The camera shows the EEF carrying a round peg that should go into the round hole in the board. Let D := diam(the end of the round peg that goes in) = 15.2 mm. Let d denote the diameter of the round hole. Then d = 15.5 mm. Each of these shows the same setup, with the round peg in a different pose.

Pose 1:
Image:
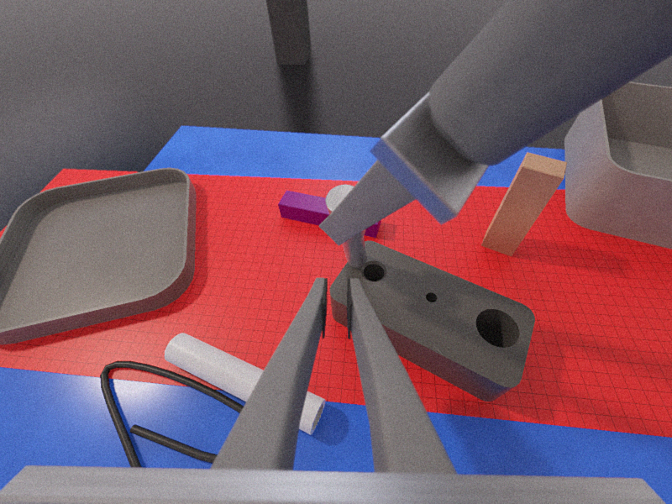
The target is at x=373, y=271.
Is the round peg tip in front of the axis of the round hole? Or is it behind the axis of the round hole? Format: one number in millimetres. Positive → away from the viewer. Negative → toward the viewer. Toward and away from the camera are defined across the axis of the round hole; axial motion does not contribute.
+8.7

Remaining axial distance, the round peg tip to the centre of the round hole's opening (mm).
1.8 mm

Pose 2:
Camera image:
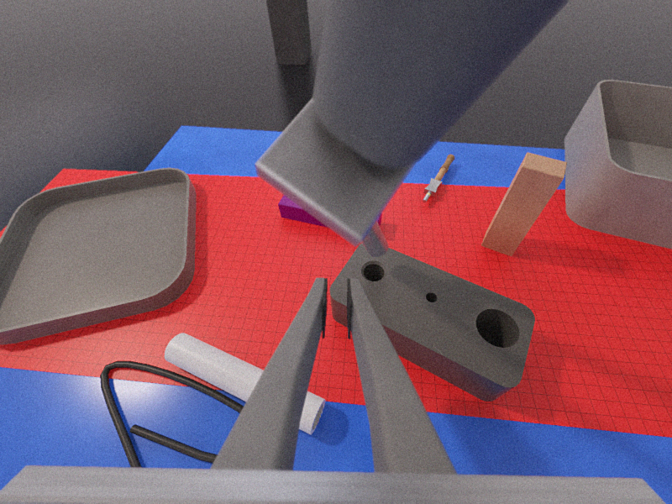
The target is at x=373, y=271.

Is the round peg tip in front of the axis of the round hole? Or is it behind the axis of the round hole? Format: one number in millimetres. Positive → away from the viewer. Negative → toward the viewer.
+4.2

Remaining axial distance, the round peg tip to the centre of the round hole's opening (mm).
21.9 mm

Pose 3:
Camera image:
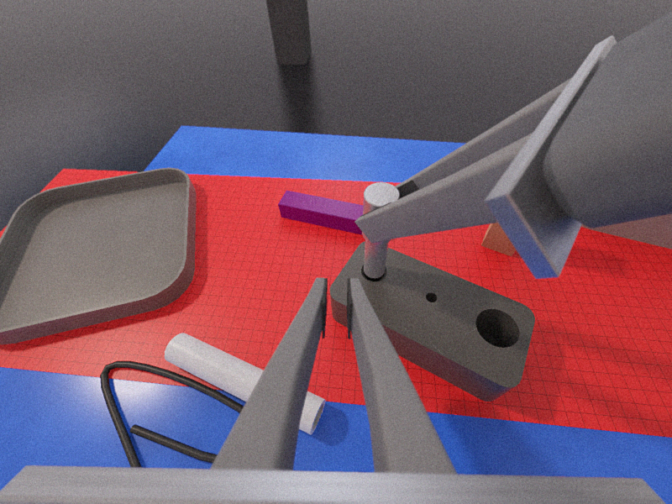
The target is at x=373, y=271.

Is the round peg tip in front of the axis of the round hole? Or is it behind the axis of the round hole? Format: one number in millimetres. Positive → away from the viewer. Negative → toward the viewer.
0.0

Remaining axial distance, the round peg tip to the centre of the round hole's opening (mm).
1.1 mm

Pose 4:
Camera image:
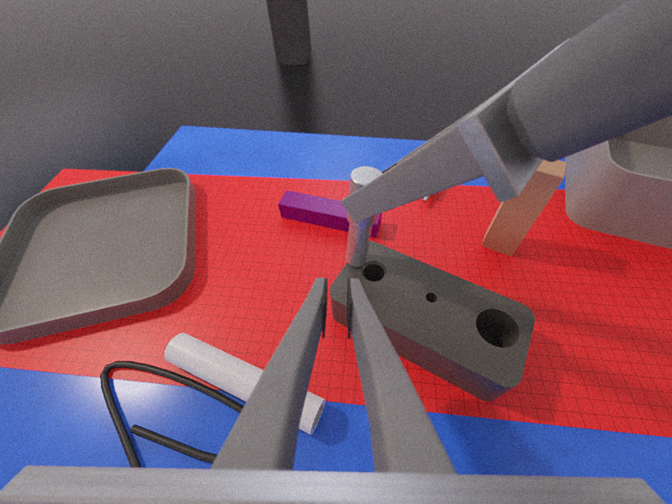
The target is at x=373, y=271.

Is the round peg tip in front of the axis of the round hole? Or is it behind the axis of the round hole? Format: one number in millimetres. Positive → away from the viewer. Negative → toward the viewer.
+8.5

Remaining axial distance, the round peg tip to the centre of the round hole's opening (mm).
0.9 mm

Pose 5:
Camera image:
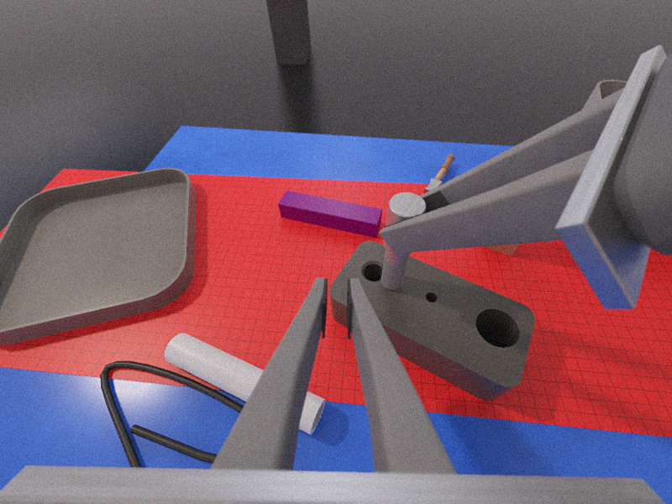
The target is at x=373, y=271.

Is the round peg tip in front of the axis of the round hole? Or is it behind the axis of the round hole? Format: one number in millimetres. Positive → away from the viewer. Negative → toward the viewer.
-7.0

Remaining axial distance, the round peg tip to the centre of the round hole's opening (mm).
0.3 mm

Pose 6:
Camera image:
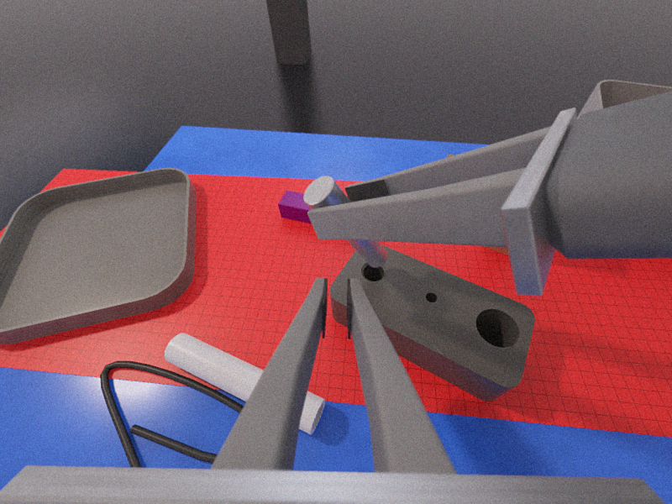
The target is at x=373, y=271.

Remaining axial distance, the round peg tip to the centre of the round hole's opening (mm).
15.9 mm

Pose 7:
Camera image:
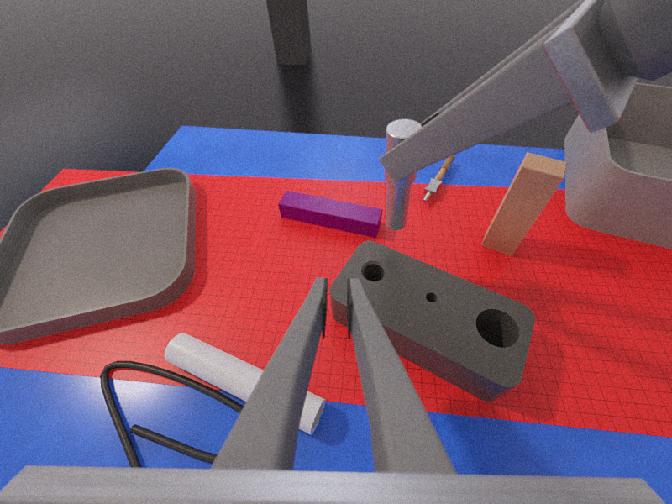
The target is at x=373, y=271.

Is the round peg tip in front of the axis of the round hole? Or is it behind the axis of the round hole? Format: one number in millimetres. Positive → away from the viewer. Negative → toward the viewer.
+28.3

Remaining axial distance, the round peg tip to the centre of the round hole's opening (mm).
22.7 mm

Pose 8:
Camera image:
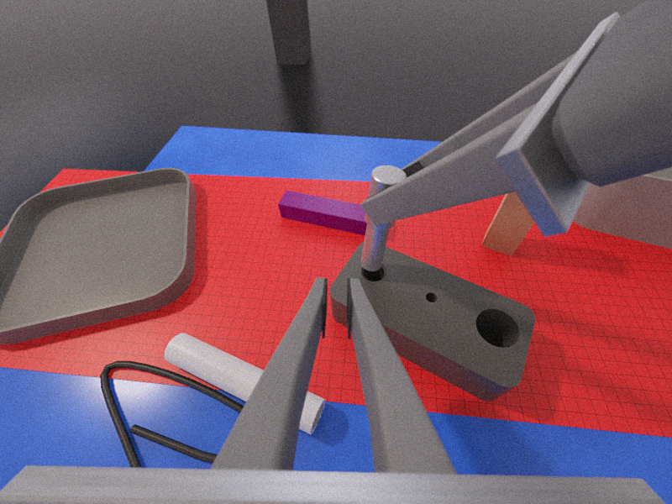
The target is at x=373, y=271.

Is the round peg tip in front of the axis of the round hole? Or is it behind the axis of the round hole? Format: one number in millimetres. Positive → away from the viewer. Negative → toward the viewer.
+1.3

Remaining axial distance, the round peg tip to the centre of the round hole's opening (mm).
6.3 mm
